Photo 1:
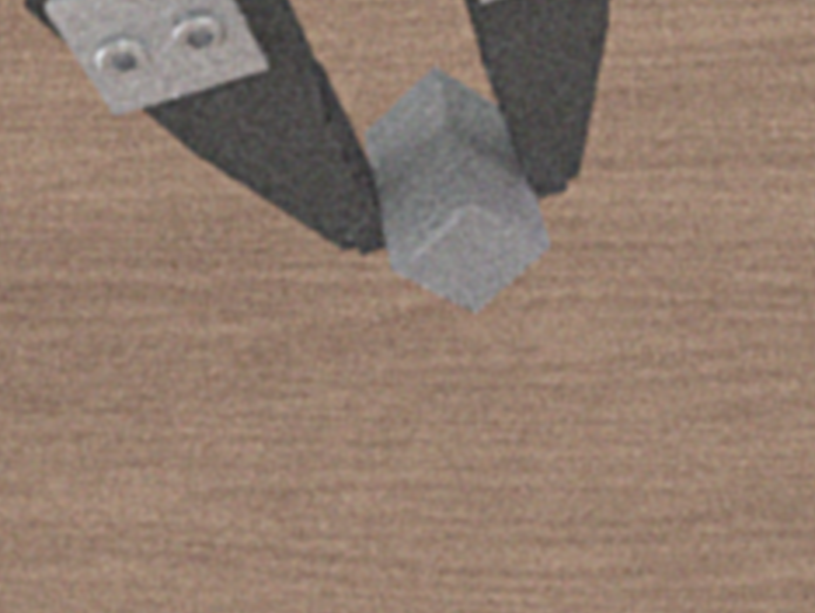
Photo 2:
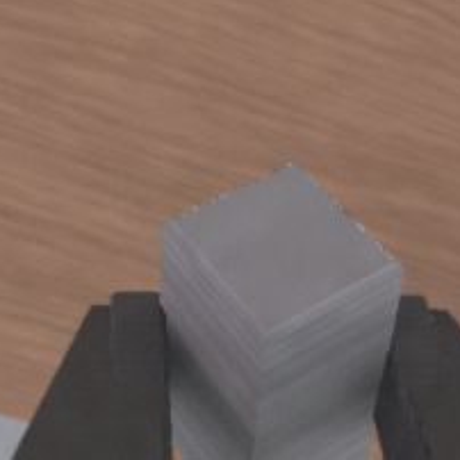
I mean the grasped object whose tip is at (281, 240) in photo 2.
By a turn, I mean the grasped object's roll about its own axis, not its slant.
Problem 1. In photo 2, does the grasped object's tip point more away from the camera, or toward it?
Toward
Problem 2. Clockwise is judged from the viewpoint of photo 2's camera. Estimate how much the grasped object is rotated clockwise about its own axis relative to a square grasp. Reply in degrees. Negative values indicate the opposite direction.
-31
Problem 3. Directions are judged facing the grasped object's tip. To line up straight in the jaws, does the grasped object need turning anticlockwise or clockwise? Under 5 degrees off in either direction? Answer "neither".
Clockwise
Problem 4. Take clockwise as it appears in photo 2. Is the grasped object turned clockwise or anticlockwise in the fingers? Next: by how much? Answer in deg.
Anticlockwise, 31 degrees
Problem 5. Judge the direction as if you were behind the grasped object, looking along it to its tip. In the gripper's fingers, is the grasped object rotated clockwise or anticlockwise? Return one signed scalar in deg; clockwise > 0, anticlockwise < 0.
31
